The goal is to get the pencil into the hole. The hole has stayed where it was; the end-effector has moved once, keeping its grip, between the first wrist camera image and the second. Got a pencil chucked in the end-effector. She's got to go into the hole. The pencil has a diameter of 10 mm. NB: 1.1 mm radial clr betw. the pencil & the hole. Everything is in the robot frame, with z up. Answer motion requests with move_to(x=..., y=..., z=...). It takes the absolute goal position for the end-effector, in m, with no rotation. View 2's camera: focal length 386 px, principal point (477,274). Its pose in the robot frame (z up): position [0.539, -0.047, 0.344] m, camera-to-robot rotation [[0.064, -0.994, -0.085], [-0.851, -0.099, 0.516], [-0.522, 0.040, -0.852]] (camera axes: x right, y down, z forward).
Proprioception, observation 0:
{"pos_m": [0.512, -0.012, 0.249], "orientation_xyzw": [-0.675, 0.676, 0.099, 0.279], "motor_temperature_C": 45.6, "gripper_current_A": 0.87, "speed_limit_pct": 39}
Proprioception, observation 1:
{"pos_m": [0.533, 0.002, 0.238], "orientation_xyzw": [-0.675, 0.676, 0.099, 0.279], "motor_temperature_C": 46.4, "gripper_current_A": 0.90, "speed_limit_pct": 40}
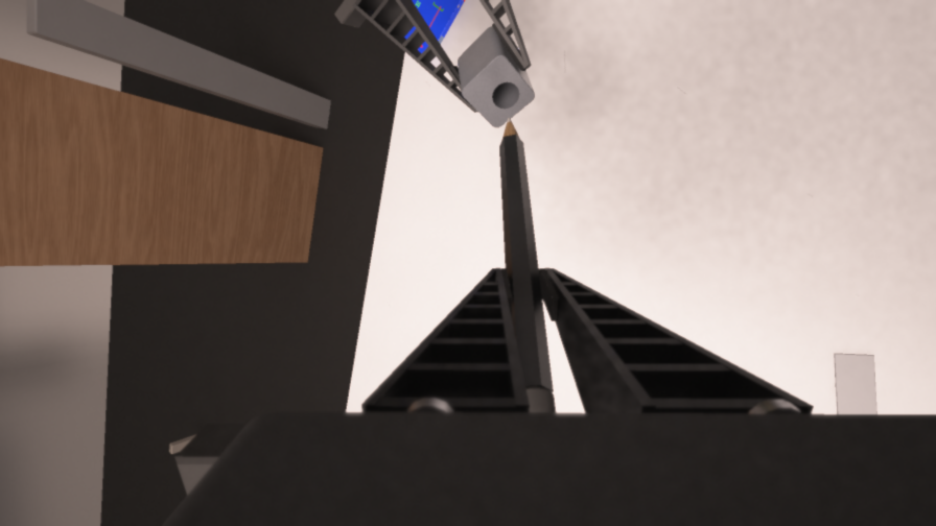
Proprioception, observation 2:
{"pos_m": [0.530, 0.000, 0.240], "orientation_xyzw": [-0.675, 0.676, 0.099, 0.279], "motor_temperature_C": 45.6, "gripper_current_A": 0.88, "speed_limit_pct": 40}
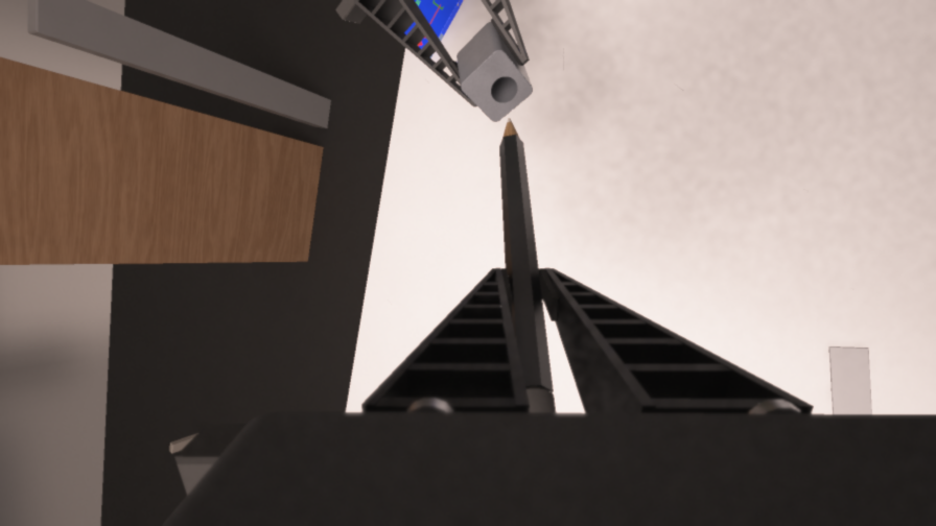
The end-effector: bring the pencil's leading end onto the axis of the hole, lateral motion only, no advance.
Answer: move_to(x=0.533, y=-0.002, z=0.243)
